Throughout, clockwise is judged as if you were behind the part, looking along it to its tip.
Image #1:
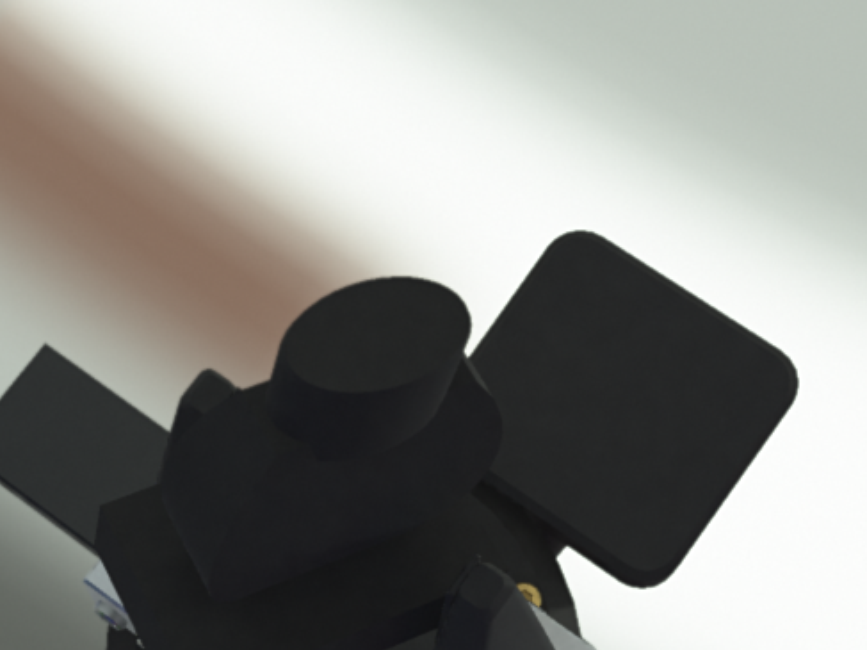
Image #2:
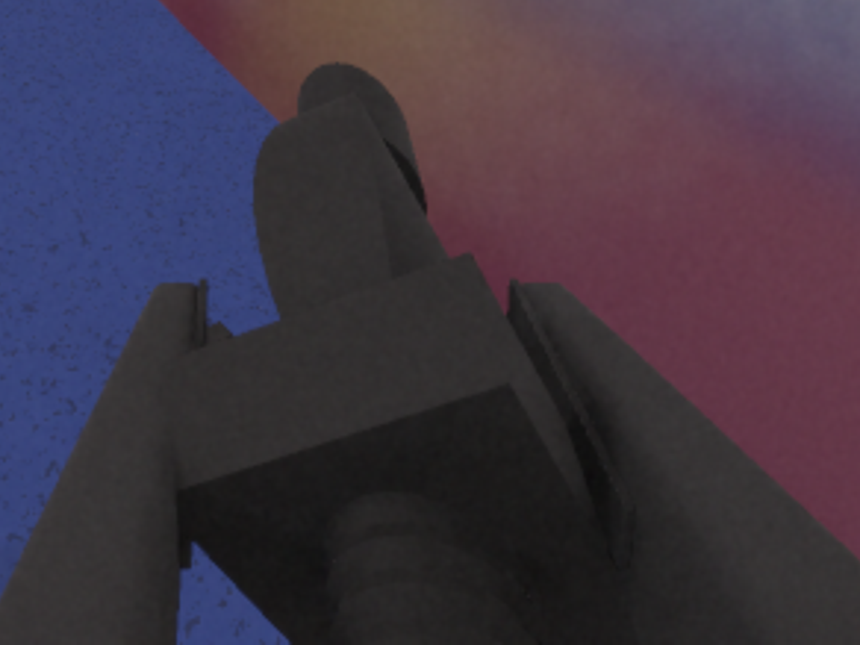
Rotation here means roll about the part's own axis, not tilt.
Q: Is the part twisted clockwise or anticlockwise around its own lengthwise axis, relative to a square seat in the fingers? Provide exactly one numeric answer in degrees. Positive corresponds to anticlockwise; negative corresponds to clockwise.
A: 27.1

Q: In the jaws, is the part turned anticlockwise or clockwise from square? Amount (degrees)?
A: Anticlockwise, 27.1 deg
